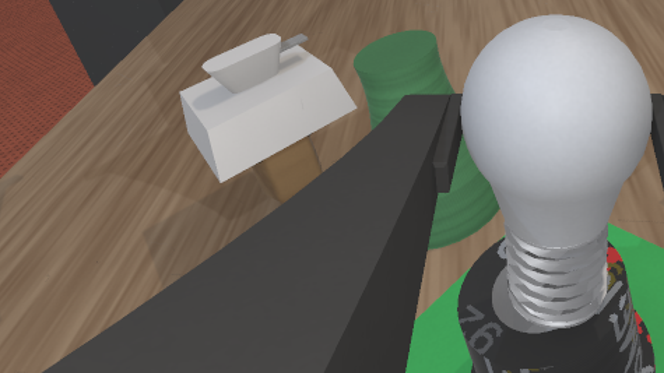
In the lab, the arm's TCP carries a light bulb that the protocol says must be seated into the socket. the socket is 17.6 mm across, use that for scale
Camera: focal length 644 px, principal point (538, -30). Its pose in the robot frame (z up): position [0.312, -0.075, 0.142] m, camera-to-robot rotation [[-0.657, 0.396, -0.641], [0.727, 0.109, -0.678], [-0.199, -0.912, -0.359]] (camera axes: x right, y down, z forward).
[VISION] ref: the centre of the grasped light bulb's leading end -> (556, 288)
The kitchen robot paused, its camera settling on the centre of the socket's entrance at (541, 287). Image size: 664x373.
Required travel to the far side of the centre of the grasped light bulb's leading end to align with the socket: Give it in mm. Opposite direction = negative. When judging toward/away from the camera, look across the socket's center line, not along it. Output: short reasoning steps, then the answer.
Lower end at (556, 288), socket at (541, 287)
Gap along the axis ≈ 1.6 mm
Pushed straight in, it lands at (558, 295)
Its miss has a component of 12.6 px to the near side
Scale that way ≈ 4.76 px/mm
Offset = 12.6 / 4.76 = 2.6 mm
Answer: 2.6
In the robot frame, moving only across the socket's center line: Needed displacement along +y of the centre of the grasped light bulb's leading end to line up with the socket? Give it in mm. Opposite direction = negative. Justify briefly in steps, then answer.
Move right ≈ -2.4 mm, along [-0.80, 0.60, 0.00]
Move to the far side ≈ 2.6 mm, along [-0.60, -0.80, 0.00]
y: -2.4 × 0.6 + 2.6 × -0.8 = -3.5 mm
Answer: -3.5
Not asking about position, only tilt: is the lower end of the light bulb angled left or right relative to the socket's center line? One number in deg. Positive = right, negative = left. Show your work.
Lower end at (556, 288)
30 mm back along its center line: (556, 138)
If it were straight, that would be at (519, 142)
The difference has a component of 36.7 px right
At about 6.62 px/mm, that's 36.7 / 6.62 = 5.5 mm
Its rear end leans asin(5.5 / 30) = 11° that way, so its lower end points left
Answer: -11
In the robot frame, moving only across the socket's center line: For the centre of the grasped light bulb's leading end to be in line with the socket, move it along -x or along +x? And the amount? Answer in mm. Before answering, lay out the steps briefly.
Move right ≈ -2.4 mm, along [-0.80, 0.60, 0.00]
Move to the far side ≈ 2.6 mm, along [-0.60, -0.80, 0.00]
x: -2.4 × -0.8 + 2.6 × -0.6 = 0.4 mm
Answer: 0.4 mm +x
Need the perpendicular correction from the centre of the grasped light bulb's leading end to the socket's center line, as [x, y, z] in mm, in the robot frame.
[0.4, -3.6, 0.0]
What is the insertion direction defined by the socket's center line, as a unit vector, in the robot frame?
[0.00, 0.00, -1.00]
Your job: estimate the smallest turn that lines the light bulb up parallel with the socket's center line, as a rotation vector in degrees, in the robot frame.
[8, 8, 0]
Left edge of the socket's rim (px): (492, 302)
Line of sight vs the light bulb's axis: 43°
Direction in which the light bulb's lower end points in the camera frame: [0.01, 0.93, 0.36]
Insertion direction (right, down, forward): [0.20, 0.91, 0.36]
